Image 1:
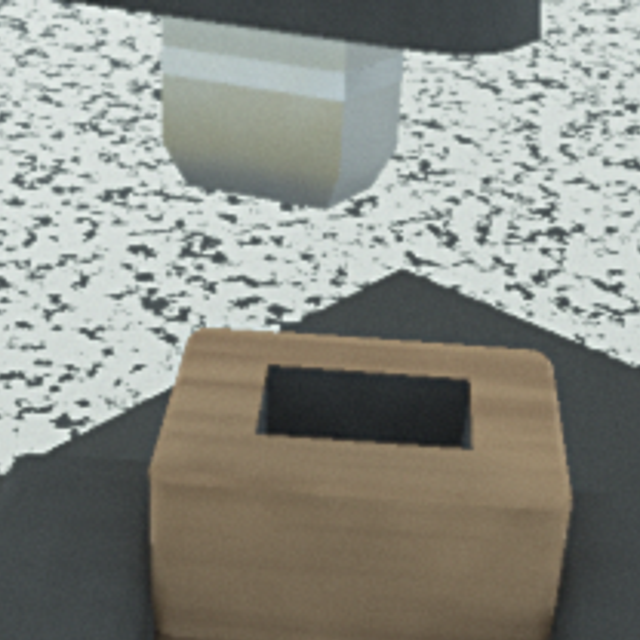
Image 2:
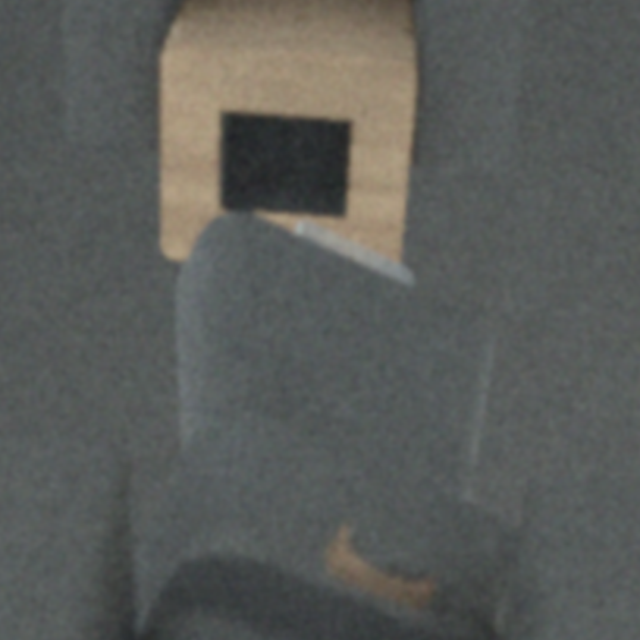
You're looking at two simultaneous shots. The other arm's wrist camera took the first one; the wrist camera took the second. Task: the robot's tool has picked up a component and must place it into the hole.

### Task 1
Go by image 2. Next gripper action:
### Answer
Tilt the component's tail end 5° to the near side, pivoting on its leading end. Twist it 23° counterclockwise, as seen from its tail end. Move the component 5 mm left and 4 mm to the near side. Then guide it straight in.
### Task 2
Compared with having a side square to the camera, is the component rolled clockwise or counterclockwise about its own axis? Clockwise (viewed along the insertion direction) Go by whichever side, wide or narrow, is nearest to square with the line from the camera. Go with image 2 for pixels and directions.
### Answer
clockwise
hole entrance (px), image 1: (366, 405)
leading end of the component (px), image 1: (280, 187)
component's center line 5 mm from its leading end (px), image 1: (283, 73)
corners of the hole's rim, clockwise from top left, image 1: (267, 364), (469, 378), (473, 450), (254, 434)
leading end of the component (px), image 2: (338, 270)
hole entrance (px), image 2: (284, 165)
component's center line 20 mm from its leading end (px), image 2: (329, 421)
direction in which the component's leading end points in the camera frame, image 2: [0.04, -0.68, 0.73]
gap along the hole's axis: 9 mm
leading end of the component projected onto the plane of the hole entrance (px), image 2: (342, 227)
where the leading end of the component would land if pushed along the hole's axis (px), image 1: (275, 359)
